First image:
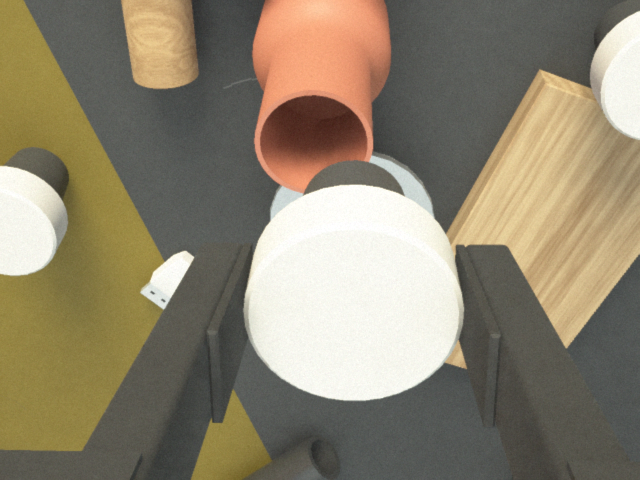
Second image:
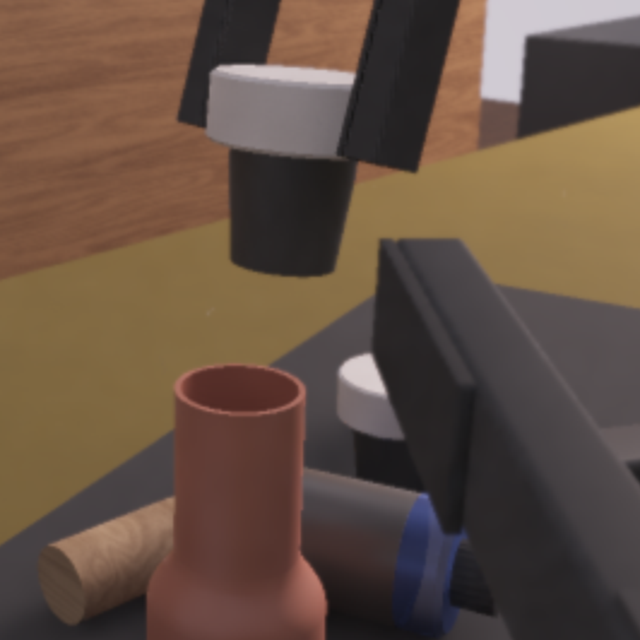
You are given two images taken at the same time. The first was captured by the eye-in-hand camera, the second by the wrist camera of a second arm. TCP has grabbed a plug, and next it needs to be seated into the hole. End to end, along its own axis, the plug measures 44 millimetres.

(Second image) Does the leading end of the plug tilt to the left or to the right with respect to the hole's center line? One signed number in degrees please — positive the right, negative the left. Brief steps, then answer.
Leading end at (282, 263)
30 mm back along its center line: (295, 134)
If it were straight, that would be at (286, 136)
The difference has a component of 9.5 px to the right
At about 4.51 px/mm, that's 9.5 / 4.51 = 2.1 mm
Its rear end leans asin(2.1 / 30) = 4° that way, so its leading end points to the left
=> -4

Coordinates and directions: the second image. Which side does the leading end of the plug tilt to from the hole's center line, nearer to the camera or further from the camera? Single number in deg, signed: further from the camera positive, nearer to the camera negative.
-4

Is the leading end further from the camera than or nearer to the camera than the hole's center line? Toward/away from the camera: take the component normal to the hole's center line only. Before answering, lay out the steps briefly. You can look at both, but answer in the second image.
The second image: leading end at (282, 263), hole at (239, 388)
The first image: leading end at (353, 207), hole at (313, 144)
Let g be the gap along the axis, d the offset away from the second image's camera, and s the offset to the right in the second image
s ≈ 9.4 mm
In the second image it looks 28.7 mm out along the axis: 0.92 g + 0.39 d - 0.01 s = 28.7
In the first image it looks 13.5 mm out along the axis: 0.49 g - 0.56 d - 0.67 s = 13.5
Solving: g = 33.8 mm, d = -5.8 mm
=> Nearer

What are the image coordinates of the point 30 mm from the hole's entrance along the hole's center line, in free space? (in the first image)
(307, 206)

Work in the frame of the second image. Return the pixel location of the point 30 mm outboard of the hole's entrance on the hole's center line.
(241, 270)

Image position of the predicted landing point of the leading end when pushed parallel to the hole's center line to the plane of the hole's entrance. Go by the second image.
(278, 399)

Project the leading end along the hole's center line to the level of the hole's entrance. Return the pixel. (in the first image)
(354, 137)
